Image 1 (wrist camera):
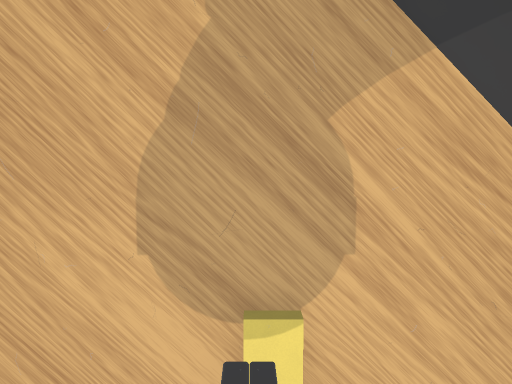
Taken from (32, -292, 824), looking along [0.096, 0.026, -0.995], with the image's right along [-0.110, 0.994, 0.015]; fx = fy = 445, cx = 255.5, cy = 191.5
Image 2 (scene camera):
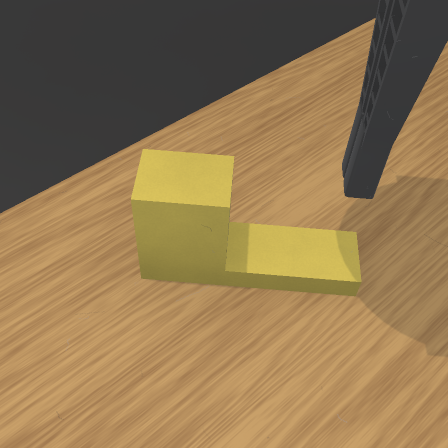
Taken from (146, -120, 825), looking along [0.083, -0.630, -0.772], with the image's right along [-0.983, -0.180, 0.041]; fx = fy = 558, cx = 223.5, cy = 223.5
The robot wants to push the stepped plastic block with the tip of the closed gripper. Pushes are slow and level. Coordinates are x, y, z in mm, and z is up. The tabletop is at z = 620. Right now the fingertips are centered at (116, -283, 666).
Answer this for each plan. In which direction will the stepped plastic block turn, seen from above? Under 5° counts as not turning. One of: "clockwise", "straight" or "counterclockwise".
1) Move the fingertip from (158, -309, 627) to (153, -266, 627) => clockwise
